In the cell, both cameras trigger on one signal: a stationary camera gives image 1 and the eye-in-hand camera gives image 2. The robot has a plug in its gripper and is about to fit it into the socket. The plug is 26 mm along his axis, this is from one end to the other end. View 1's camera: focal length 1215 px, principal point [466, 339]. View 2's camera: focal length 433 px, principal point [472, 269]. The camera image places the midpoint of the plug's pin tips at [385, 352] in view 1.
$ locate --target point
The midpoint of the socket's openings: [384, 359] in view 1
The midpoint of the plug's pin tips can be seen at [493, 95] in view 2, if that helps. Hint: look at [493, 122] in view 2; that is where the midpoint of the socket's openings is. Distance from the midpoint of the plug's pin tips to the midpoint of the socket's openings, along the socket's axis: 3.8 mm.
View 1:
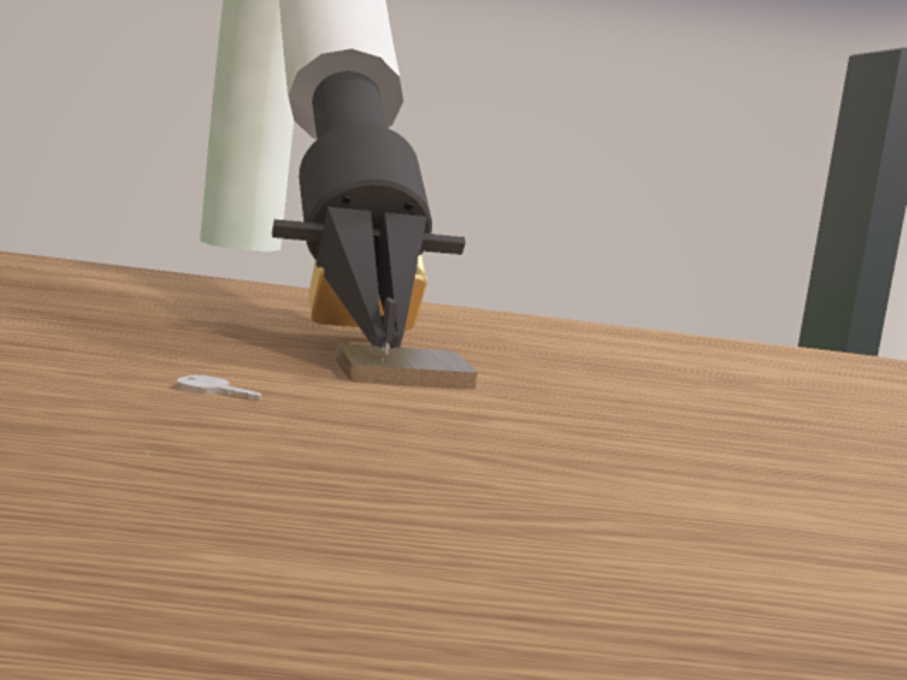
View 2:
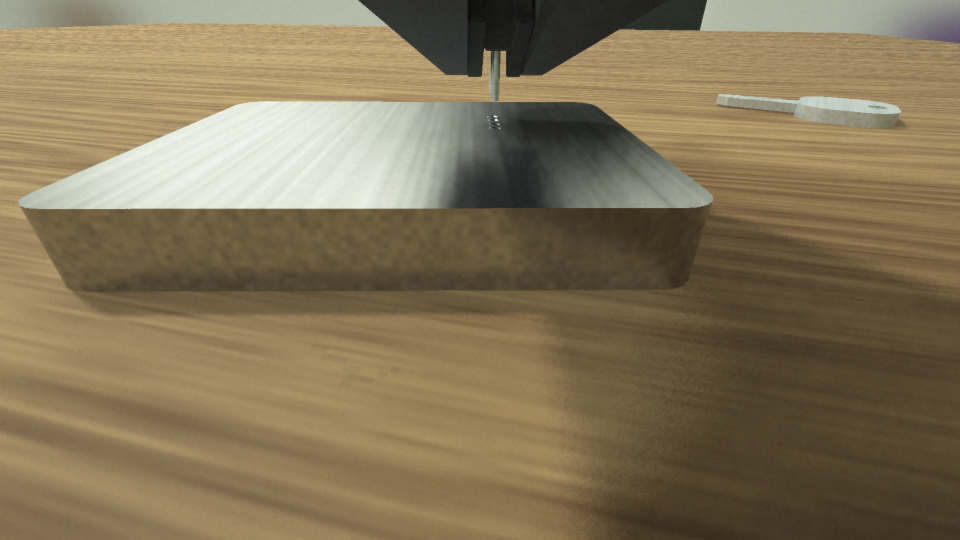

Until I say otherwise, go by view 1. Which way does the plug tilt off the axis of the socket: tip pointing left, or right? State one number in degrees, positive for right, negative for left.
0.0
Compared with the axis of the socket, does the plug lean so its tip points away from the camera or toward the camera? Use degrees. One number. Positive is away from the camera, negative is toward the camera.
0.0
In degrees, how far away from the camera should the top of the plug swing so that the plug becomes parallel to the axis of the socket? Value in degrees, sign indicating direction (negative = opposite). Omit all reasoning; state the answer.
0.0
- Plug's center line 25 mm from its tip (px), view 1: [390, 302]
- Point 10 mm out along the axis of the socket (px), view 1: [386, 339]
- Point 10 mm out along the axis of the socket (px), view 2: [495, 48]
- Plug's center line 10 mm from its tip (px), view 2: [496, 17]
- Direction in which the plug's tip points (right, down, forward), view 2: [0.00, 0.86, 0.52]
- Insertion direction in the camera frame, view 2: [0.00, 0.86, 0.52]
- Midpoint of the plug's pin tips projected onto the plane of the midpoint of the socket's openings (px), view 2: [493, 121]
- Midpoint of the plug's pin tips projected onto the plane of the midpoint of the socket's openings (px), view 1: [384, 359]
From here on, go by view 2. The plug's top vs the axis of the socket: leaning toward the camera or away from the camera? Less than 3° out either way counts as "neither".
neither
